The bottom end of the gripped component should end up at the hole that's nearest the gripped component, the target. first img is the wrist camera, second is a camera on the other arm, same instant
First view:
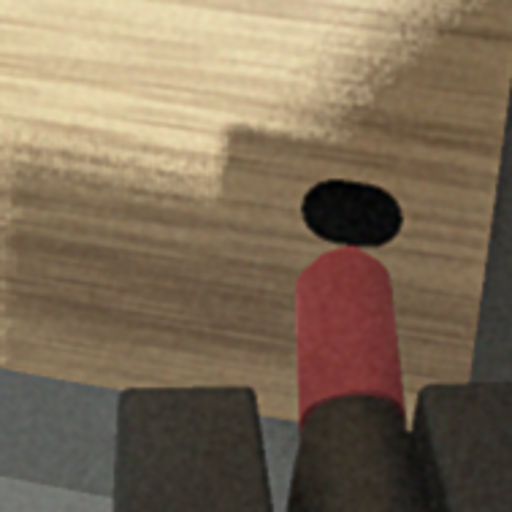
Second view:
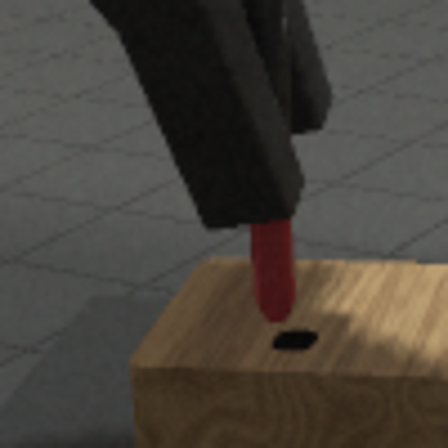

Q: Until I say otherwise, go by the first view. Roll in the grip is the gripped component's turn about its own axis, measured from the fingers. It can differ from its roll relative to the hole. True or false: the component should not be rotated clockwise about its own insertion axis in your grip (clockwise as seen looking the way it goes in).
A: False

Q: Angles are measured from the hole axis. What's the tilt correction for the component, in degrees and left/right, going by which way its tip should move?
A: 10° right

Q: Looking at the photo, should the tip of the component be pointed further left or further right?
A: It should be pointed further right.

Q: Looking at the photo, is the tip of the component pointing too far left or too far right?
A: It's pointing too far left.

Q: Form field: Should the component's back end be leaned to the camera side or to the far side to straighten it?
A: The back end should be leaned 4° to the far side.

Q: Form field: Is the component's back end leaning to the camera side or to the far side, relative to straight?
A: The back end leans 4° to the camera side.

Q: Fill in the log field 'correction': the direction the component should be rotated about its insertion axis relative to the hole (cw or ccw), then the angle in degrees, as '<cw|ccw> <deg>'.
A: cw 22

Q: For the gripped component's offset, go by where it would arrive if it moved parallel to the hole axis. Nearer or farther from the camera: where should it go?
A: nearer

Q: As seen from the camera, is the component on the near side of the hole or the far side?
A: far
